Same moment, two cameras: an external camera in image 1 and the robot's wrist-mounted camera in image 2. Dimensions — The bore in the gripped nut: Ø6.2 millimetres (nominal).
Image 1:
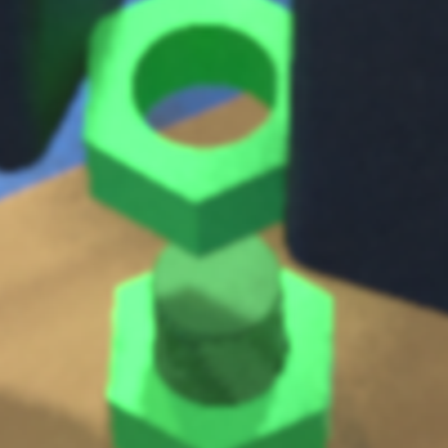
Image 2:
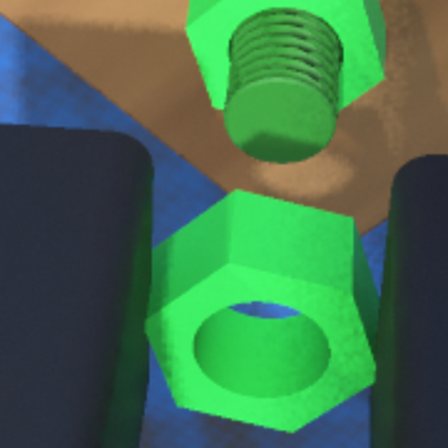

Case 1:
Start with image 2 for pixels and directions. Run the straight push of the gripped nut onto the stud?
Yes. It's lined up and straight, so push it straight on.
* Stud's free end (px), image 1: (216, 280)
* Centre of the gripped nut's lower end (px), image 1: (208, 149)
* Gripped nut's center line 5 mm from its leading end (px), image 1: (205, 86)
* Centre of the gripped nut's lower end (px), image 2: (267, 271)
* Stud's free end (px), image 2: (279, 123)
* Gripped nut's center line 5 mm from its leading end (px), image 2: (261, 349)
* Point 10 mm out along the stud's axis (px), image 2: (268, 258)
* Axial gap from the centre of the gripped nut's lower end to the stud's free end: 11.0 mm
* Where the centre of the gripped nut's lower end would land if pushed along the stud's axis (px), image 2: (279, 123)
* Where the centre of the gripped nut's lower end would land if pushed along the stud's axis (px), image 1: (216, 280)
